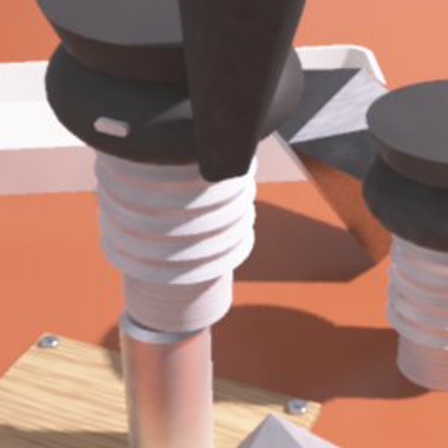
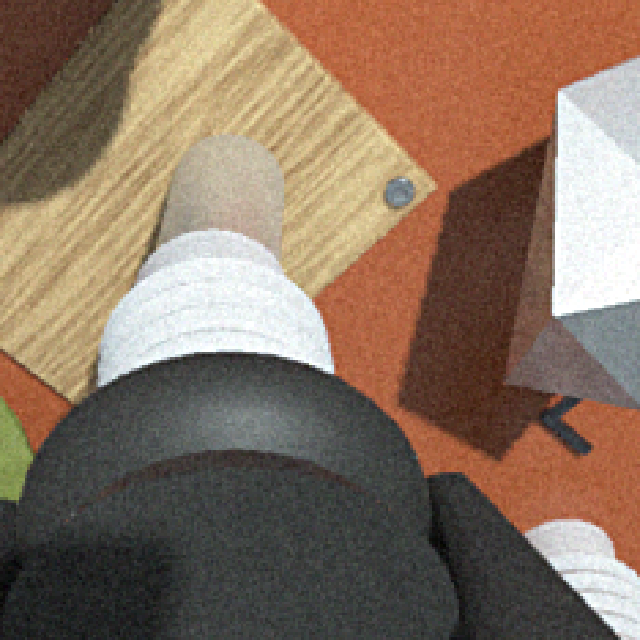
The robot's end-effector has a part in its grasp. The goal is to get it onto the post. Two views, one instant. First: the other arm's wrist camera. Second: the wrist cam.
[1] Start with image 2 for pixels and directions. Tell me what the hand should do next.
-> Swing the part's tail end 6 deg to the left, pivoting on its leading end. Shift the part 0.4 cm away from the viewer. Then push it straight on.
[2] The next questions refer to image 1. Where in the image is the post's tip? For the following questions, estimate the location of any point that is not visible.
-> [163, 310]
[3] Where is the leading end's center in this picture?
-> [177, 297]
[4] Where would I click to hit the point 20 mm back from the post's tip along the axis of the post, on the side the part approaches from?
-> [159, 245]
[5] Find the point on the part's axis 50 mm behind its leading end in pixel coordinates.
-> [174, 130]
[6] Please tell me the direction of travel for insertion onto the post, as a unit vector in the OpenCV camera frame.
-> [0.06, 0.83, 0.56]
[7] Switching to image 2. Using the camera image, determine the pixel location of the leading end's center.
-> [211, 303]
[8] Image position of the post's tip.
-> [209, 310]
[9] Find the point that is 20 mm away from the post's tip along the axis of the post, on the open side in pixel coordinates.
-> [199, 370]
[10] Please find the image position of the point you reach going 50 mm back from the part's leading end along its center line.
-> [221, 476]
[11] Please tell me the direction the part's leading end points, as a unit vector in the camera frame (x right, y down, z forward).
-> [-0.03, -0.70, 0.72]
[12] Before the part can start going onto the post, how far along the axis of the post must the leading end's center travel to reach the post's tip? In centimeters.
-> 0.4 cm
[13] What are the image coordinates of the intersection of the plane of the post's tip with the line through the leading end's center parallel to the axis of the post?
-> [212, 292]
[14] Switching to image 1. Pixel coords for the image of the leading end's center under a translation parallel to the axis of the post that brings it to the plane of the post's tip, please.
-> [177, 309]
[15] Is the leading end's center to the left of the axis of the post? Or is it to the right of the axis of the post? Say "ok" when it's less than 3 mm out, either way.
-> Right
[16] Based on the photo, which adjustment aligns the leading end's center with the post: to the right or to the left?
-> Left
